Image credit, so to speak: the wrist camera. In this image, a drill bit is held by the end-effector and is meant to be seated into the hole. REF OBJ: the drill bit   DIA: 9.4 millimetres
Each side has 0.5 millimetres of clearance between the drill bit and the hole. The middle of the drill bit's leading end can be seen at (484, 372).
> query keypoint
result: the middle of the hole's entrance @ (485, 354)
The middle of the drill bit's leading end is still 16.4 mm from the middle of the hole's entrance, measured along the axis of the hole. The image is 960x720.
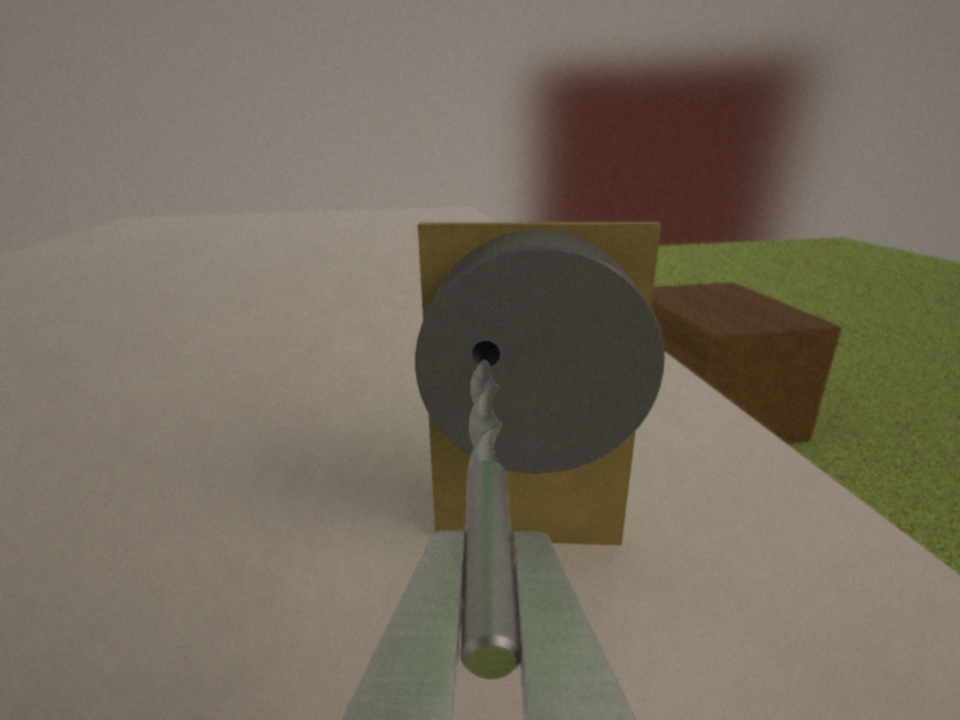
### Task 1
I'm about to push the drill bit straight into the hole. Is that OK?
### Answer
Not yet. Swing the drill bit's tail end 3° left, pivoting on its leading end. Then guide it straight in.

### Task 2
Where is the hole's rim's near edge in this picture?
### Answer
(487, 340)

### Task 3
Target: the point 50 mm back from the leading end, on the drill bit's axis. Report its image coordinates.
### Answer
(486, 455)

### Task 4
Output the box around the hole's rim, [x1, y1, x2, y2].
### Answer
[471, 340, 500, 366]

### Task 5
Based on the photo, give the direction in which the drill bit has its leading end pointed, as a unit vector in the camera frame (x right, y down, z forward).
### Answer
[0.00, -0.39, 0.92]
